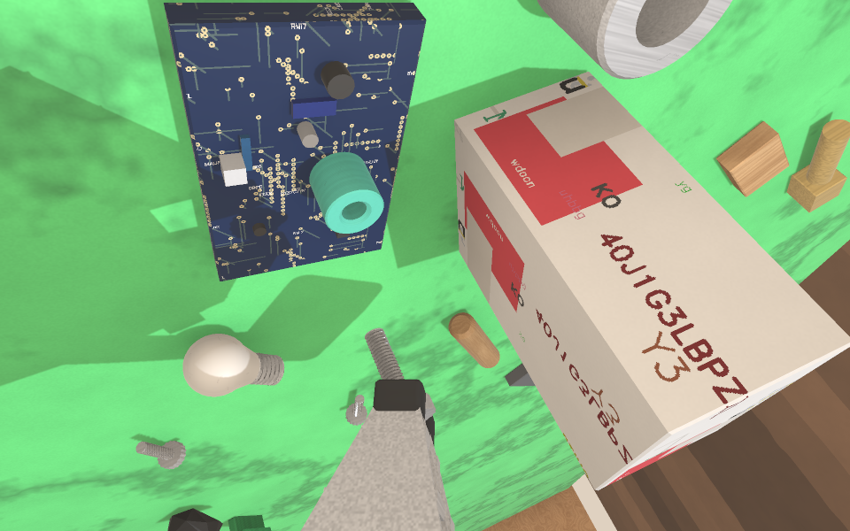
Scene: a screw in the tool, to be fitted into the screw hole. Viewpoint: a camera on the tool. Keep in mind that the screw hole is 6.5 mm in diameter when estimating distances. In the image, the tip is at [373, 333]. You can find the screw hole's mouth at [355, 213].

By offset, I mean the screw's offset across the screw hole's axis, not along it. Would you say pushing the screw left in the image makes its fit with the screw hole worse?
Yes

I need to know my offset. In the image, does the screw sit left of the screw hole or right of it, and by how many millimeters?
Left of it, 7.4 mm

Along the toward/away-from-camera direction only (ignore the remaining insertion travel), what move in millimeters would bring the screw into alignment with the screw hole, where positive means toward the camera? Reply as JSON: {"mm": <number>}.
{"mm": 11.0}

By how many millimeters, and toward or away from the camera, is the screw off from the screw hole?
11.0 mm away from the camera.
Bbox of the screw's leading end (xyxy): [364, 327, 383, 338]
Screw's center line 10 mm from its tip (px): [389, 370]
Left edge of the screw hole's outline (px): [343, 218]
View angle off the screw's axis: 66.0 degrees
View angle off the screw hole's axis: 50.4 degrees
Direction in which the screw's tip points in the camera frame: [-0.40, -0.78, 0.48]
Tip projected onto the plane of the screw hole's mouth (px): [339, 249]
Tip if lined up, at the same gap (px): [394, 299]
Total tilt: 2.6 degrees
